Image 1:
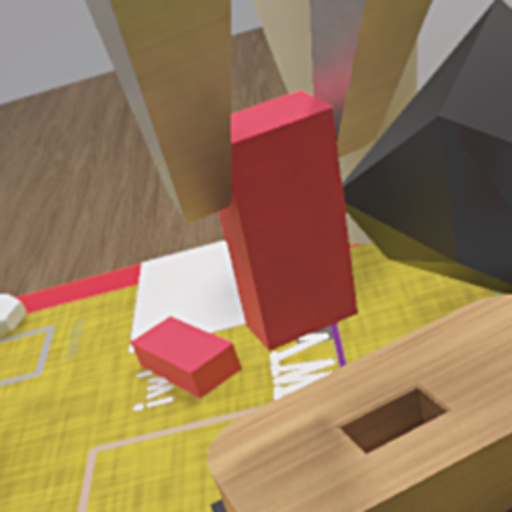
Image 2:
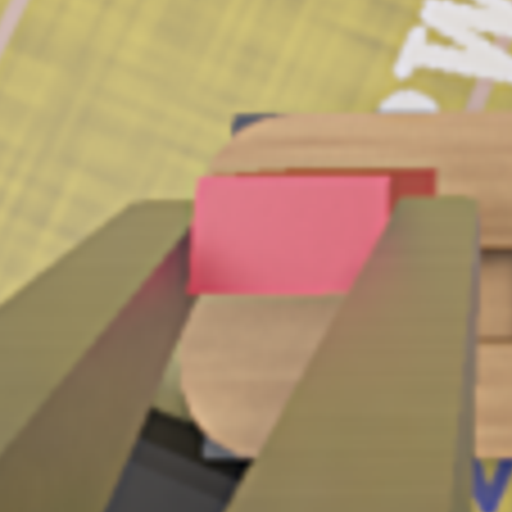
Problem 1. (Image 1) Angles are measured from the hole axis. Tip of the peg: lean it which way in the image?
Right

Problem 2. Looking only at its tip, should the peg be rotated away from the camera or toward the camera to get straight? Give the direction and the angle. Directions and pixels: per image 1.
Toward the camera, 2°

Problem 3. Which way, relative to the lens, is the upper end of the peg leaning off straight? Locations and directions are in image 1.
Toward the lens

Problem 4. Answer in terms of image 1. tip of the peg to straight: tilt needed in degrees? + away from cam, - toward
-2°

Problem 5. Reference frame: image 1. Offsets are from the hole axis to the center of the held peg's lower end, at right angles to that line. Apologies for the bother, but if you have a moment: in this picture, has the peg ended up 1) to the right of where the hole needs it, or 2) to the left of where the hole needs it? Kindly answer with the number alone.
2

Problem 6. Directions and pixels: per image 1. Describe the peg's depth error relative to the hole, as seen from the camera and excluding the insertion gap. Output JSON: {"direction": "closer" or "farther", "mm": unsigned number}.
{"direction": "farther", "mm": 3.9}

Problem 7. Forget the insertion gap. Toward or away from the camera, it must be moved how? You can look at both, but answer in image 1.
Toward the camera

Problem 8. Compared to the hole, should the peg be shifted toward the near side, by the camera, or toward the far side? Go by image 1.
Toward the near side, 3.9 mm.
